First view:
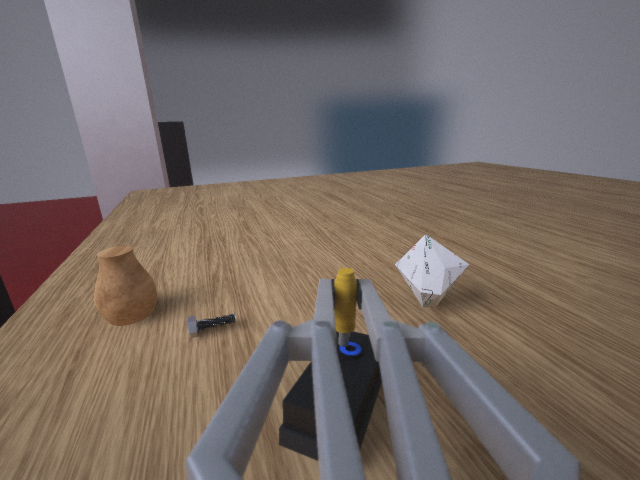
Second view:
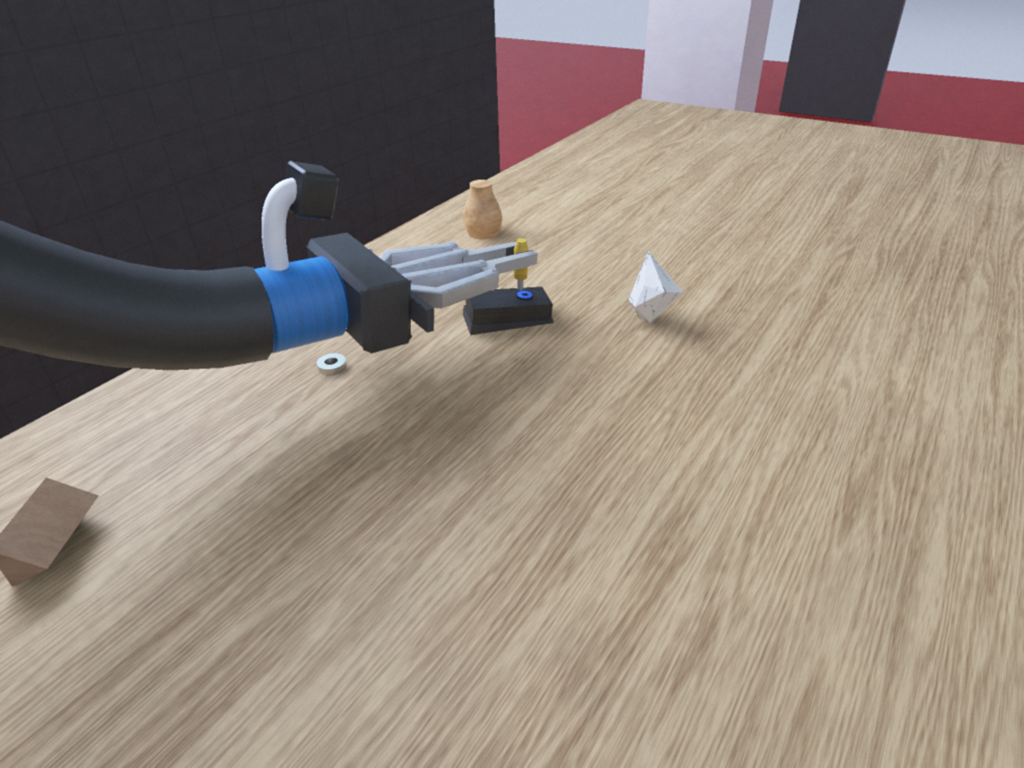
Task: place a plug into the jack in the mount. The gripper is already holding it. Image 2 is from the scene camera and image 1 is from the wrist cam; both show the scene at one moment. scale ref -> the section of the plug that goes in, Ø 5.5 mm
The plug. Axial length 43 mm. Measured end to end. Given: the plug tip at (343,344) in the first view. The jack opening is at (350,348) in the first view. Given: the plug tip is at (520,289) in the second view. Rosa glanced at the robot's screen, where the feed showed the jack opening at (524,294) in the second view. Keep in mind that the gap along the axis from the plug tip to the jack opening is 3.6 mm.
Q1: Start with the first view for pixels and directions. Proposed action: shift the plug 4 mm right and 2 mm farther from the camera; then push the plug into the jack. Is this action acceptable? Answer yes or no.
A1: No. Tilt the plug's rear end 2.4° farther from the camera, pivoting on its tip. Then make that move, and slide it straight in.
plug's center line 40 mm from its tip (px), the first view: (346,275)
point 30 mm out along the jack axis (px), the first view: (352,297)
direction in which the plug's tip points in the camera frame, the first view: [-0.01, 0.95, 0.31]
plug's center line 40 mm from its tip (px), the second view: (521,243)
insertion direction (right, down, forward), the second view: [-0.06, 0.82, 0.56]
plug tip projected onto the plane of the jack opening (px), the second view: (519,293)
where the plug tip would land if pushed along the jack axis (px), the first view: (343,350)

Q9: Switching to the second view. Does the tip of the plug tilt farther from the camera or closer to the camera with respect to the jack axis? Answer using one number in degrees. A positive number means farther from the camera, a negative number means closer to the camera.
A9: 1.5
